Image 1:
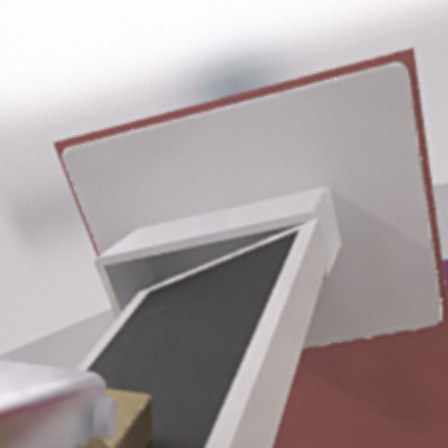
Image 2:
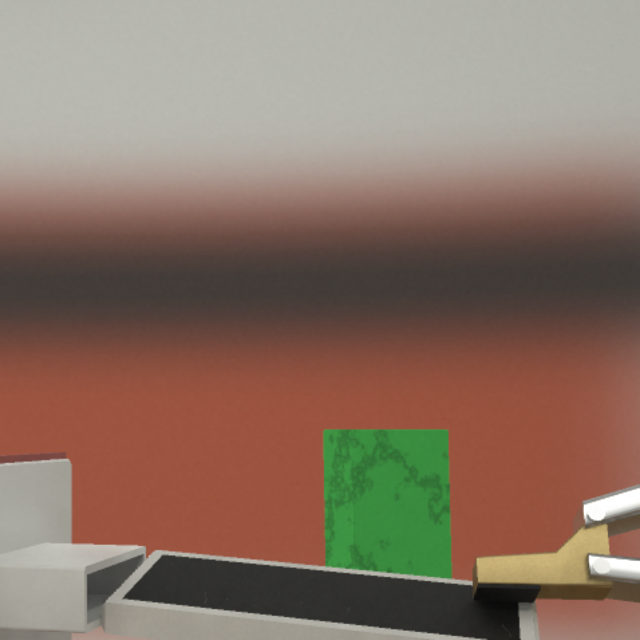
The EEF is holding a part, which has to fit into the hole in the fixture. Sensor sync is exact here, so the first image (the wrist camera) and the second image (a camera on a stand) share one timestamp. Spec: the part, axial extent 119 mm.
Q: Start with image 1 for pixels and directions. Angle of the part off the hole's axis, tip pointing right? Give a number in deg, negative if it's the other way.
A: -1
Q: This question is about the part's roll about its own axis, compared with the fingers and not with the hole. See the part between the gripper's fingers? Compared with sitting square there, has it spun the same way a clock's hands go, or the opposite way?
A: It has spun the opposite way to a clock's hands, by 30°.
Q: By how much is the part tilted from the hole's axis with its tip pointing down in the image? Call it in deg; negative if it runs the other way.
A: -4
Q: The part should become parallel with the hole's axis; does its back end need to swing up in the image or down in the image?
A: Up
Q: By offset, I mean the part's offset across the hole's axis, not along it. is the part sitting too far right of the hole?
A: yes
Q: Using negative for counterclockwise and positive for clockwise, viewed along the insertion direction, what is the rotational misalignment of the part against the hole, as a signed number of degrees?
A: -10°
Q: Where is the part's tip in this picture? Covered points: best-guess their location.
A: [233, 270]
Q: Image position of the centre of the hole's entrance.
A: [209, 269]
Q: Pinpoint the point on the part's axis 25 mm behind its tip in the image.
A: [213, 304]
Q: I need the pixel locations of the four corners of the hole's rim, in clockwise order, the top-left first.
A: [103, 265], [307, 222], [318, 272], [121, 311]
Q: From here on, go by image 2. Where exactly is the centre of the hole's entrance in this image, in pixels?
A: [117, 586]
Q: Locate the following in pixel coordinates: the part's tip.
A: [127, 588]
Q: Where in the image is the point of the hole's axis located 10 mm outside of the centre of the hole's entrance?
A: [149, 587]
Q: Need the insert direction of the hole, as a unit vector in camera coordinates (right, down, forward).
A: [-0.95, 0.03, 0.31]
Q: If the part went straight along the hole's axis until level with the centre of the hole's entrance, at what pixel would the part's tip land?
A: [124, 588]
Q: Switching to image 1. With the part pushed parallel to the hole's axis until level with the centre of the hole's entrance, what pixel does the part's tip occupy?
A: [234, 269]
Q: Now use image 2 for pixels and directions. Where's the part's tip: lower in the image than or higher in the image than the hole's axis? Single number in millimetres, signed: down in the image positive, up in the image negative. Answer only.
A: +0.5
